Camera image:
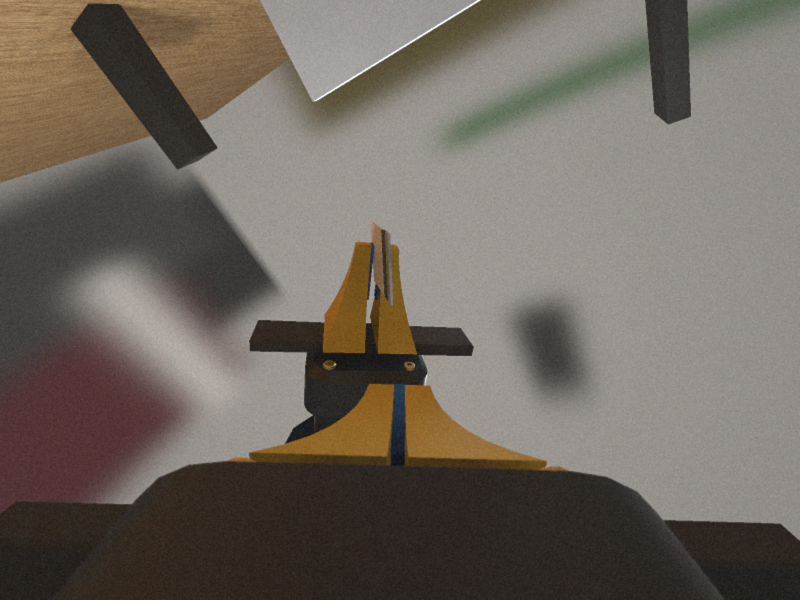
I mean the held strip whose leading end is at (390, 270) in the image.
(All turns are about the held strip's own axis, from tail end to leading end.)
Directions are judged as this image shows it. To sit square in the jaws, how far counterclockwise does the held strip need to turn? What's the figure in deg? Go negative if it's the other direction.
-9
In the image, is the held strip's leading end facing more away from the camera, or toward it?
Toward
